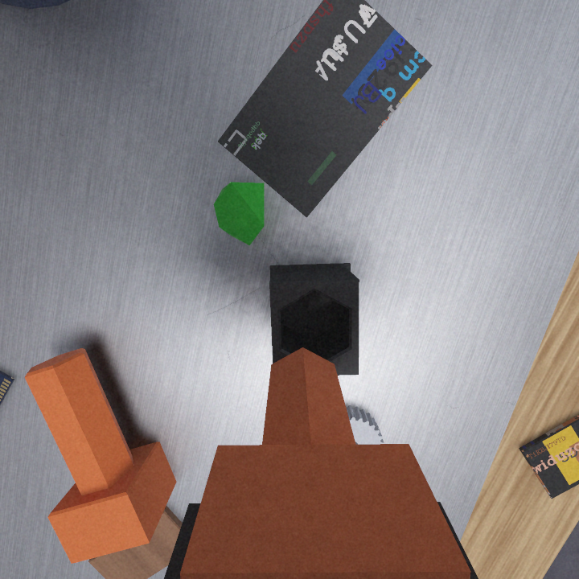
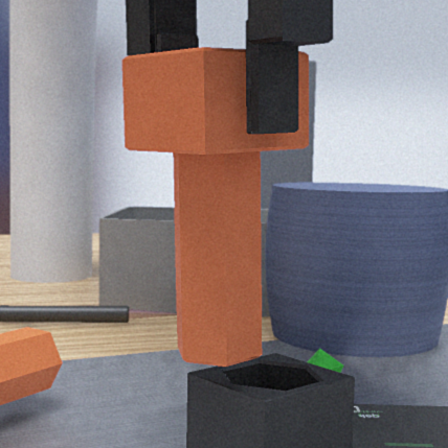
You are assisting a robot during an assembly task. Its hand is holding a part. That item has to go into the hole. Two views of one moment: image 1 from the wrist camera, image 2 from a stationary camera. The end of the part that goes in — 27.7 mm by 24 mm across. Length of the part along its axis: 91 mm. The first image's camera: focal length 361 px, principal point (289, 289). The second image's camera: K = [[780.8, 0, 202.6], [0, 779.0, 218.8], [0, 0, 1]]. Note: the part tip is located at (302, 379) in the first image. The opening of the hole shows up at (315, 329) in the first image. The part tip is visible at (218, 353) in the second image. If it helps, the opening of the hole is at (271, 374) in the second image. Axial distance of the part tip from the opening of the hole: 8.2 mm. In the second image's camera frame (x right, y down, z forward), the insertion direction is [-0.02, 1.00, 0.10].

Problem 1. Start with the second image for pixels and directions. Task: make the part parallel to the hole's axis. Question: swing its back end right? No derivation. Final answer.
yes

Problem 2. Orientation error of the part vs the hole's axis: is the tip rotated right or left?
right
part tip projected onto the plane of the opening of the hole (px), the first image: (302, 370)
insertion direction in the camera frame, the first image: [0.01, -0.19, 0.98]
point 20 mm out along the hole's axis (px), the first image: (318, 347)

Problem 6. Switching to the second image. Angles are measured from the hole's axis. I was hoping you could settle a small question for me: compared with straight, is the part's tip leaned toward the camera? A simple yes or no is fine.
No

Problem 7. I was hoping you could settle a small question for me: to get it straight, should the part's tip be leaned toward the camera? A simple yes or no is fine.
Yes
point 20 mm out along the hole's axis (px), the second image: (272, 312)

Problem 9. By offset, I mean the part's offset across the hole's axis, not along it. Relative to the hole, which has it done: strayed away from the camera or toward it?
toward
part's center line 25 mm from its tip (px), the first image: (305, 417)
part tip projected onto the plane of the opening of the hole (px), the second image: (218, 379)
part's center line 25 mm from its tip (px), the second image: (217, 274)

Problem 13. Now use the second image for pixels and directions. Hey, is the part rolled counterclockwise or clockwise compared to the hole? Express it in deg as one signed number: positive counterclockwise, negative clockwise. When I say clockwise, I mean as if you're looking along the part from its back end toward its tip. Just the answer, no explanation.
-1

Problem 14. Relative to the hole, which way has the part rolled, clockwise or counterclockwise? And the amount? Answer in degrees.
1 degree clockwise
